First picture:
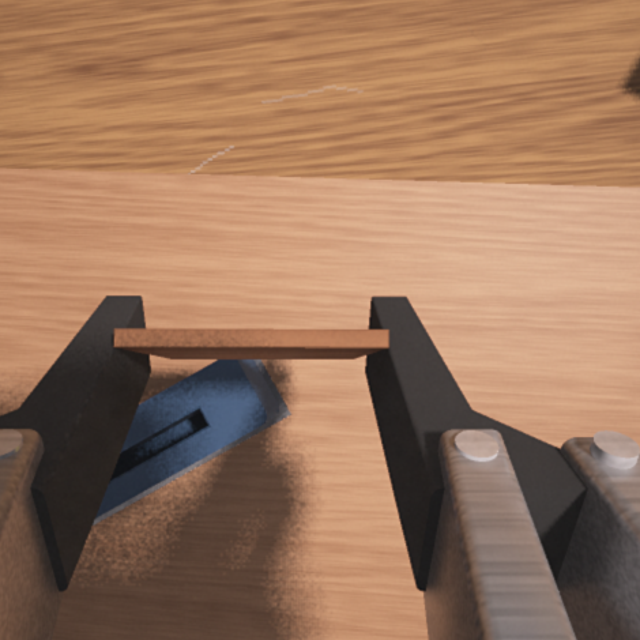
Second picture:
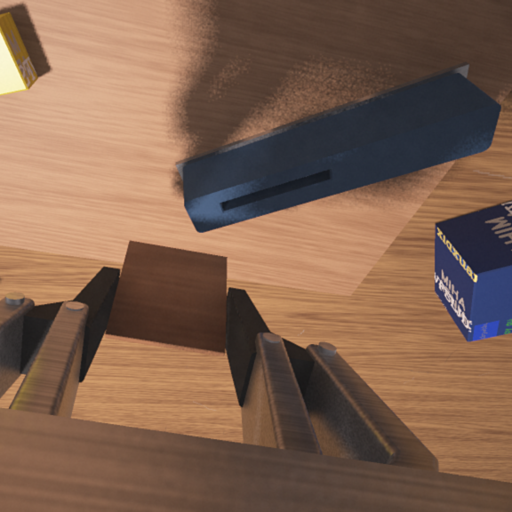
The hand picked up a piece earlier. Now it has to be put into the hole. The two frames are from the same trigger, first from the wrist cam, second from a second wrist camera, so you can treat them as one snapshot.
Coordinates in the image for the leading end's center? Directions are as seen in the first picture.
(261,353)
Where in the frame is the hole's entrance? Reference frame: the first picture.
(129,459)
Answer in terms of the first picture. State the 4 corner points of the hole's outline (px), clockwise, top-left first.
(52,491), (198,408), (208,425), (60,509)
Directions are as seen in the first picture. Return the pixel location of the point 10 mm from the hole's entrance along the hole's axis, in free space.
(112,466)
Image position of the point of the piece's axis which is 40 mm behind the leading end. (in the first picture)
(252,340)
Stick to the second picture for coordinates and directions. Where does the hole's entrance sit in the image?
(274,192)
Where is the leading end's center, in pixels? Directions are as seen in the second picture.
(178,250)
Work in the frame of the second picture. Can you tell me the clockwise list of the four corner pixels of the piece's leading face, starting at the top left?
(129,239), (227,256), (225,260), (129,244)
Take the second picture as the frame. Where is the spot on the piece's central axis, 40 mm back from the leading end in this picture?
(166,336)
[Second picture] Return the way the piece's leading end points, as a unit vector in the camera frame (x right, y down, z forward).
[0.10, -0.75, 0.65]
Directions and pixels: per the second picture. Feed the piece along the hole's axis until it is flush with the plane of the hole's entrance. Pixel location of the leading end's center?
(177,231)
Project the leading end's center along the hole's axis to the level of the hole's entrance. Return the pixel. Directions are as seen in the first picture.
(269,354)
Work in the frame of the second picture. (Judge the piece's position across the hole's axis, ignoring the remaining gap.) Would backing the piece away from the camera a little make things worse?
Yes
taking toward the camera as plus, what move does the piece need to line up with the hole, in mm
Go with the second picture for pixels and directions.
+12.6 mm
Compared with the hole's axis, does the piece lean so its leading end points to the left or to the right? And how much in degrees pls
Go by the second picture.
right, 7°
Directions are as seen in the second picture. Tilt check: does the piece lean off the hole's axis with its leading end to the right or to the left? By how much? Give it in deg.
right, 7°
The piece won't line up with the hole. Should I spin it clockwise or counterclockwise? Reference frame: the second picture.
Spin it 29° counterclockwise.
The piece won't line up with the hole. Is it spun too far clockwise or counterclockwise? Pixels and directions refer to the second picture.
It's spun 29° too far clockwise.
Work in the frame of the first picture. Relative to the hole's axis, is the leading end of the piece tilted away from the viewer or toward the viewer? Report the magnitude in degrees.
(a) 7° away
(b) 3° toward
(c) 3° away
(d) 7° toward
a
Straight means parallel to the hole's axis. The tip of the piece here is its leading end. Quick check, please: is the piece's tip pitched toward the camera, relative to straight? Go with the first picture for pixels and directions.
No
